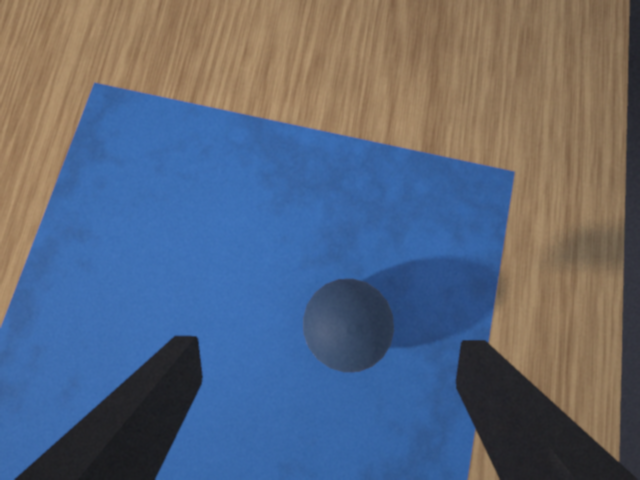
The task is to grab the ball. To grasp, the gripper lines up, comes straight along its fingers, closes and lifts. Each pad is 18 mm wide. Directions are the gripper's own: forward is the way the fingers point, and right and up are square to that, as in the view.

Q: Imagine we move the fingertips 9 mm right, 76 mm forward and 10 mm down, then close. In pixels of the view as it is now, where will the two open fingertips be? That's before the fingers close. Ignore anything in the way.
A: (271, 289) and (420, 290)

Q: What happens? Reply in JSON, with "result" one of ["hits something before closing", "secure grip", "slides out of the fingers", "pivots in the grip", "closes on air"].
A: {"result": "secure grip"}

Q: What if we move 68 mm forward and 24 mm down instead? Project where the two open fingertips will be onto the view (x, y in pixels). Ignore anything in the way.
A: (252, 319) and (404, 321)

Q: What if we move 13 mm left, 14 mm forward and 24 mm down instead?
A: (187, 388) and (401, 392)
